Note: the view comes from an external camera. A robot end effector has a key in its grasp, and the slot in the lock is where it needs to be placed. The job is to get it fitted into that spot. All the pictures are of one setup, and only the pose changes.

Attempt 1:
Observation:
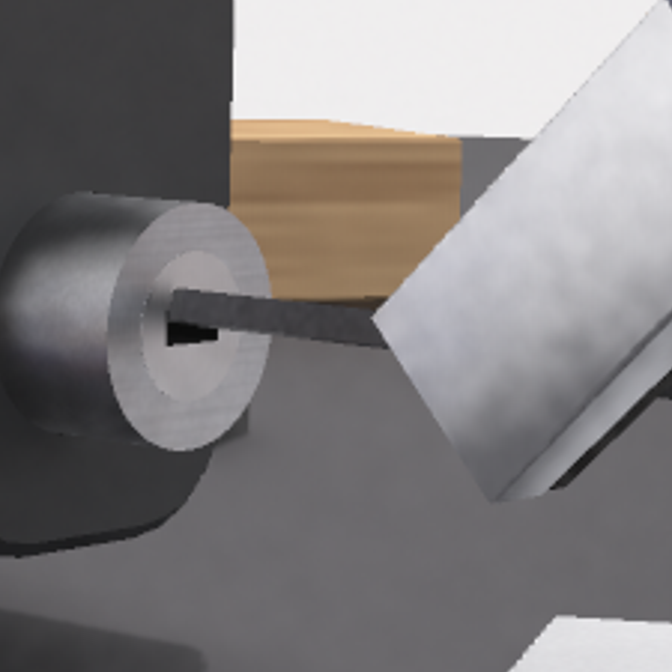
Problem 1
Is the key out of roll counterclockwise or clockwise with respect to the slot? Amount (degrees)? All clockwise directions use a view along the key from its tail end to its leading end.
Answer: 11° clockwise
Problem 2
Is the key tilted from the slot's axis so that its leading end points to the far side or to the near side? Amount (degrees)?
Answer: 0°
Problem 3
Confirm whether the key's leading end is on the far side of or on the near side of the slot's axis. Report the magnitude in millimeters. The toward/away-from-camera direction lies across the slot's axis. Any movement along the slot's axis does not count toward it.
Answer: 3 mm to the near side

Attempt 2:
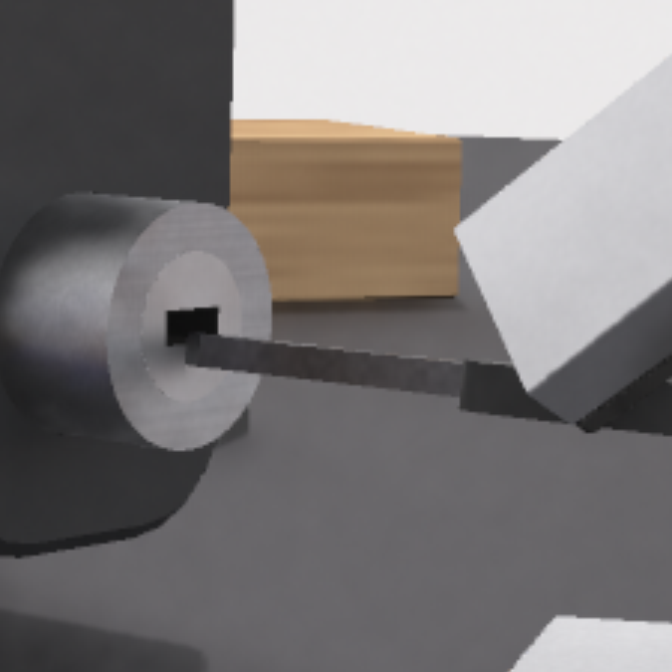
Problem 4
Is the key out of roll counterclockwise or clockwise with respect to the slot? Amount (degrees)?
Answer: 7° clockwise
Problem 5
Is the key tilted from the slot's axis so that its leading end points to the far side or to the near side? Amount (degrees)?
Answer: 3° to the near side

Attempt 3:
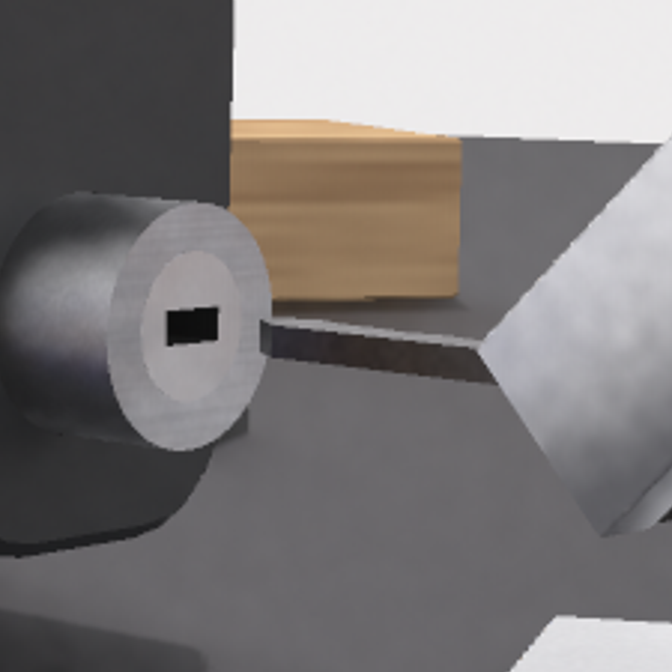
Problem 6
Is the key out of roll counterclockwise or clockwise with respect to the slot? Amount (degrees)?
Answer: 0°
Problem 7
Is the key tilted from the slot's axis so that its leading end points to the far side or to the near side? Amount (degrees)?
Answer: 0°
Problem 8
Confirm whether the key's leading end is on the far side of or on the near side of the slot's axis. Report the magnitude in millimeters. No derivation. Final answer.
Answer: 0 mm

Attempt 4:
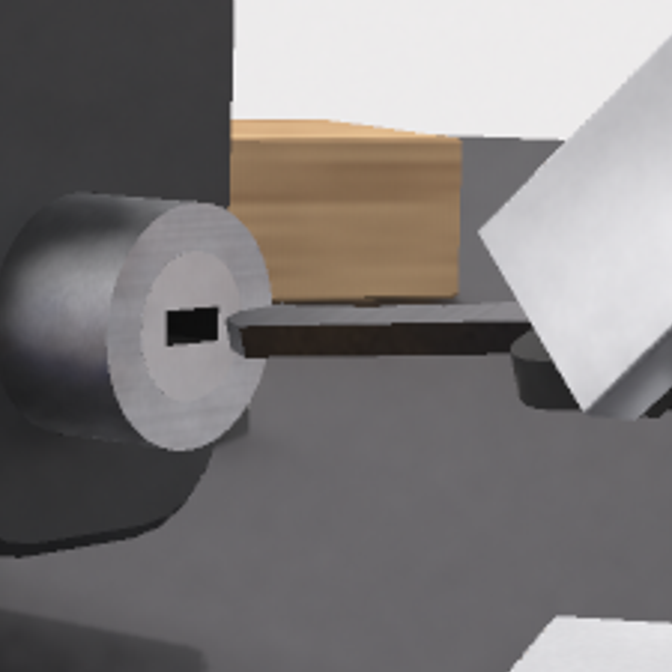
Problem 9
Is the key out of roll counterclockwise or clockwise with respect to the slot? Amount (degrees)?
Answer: 14° counterclockwise
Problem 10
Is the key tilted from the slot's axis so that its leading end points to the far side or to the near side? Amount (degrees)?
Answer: 2° to the near side
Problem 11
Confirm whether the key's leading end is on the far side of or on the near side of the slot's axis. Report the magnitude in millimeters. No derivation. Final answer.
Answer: 2 mm to the near side

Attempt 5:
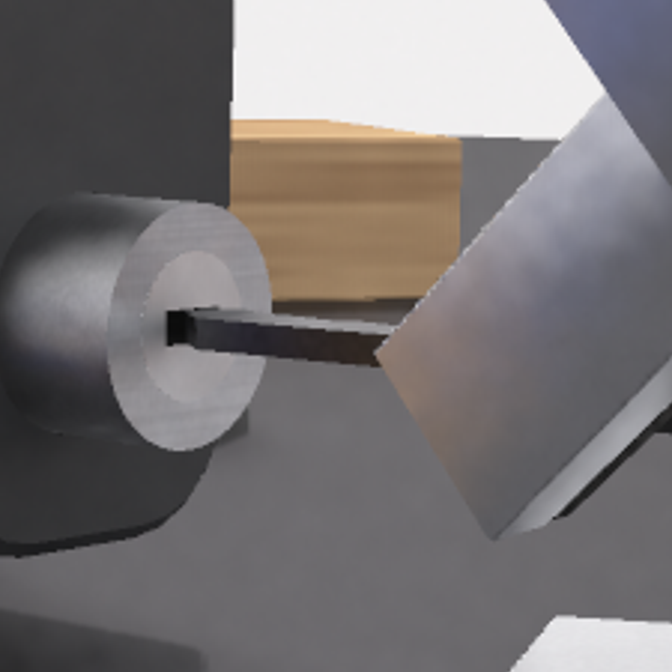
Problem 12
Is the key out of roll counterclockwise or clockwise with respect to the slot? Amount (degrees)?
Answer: 3° counterclockwise
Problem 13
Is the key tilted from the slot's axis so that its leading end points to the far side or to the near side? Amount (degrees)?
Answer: 1° to the near side

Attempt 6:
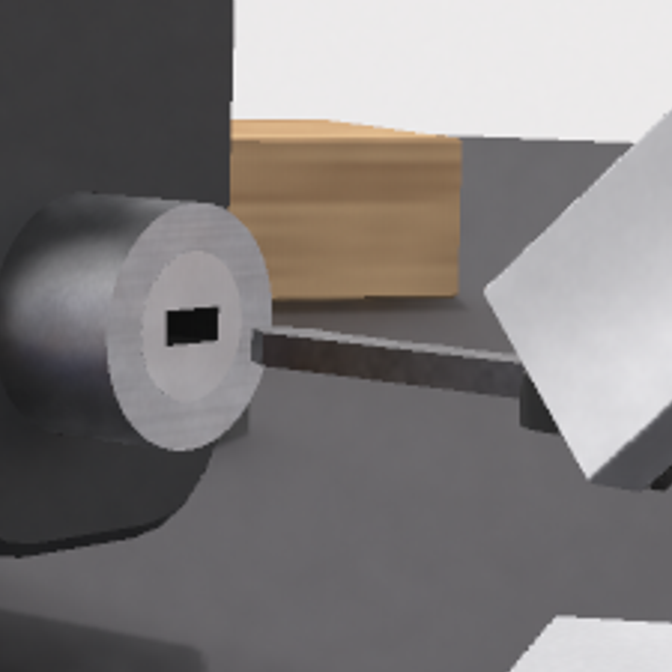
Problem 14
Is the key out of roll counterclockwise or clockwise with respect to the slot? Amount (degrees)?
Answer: 1° clockwise
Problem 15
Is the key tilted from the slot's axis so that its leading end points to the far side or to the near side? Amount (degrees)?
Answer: 1° to the far side
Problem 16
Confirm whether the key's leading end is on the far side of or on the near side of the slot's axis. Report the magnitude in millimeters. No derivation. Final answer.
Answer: 5 mm to the near side

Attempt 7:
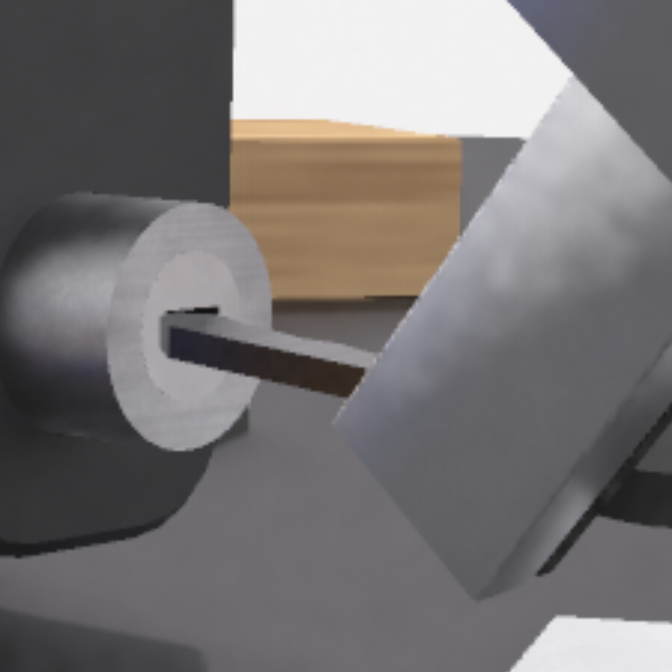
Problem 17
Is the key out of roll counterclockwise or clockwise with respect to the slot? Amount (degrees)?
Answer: 5° counterclockwise
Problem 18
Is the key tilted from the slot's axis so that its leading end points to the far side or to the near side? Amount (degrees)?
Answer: 1° to the far side
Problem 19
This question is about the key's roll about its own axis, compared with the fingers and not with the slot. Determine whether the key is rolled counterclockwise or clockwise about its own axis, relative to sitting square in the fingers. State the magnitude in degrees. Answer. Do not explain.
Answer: 0°
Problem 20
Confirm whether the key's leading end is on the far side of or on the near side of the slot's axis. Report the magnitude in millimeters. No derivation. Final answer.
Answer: 7 mm to the near side

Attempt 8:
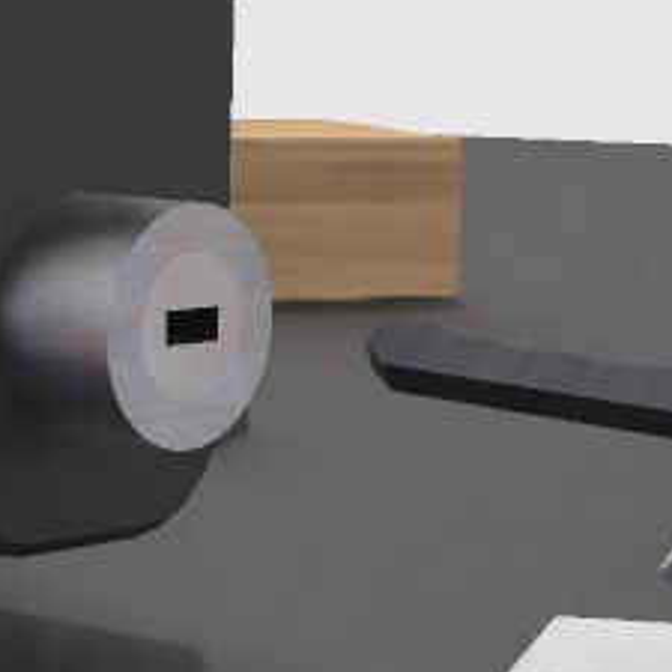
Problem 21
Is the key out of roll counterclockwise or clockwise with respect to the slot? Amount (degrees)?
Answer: 30° counterclockwise
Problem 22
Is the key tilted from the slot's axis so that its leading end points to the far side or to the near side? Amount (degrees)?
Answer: 5° to the near side
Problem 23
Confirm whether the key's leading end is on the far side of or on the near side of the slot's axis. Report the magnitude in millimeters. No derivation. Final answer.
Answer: 0 mm
